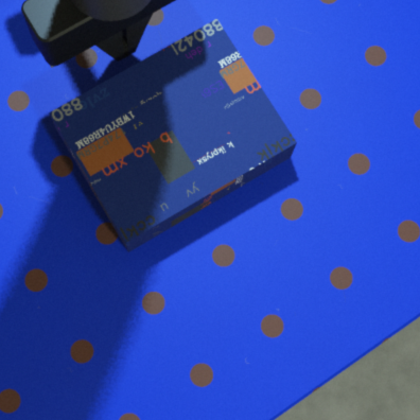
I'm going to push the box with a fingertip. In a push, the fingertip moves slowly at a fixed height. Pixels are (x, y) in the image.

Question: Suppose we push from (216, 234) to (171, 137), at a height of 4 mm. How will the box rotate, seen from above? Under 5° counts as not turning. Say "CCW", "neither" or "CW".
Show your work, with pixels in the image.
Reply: In the image, it goes mostly up.
The center of mass is at (172, 135). Projected to the push's height, it's at (172, 141).
The push's line passes through the center of mass.
Pushing up, through the center of mass, slides it with almost no turn.
Answer: neither
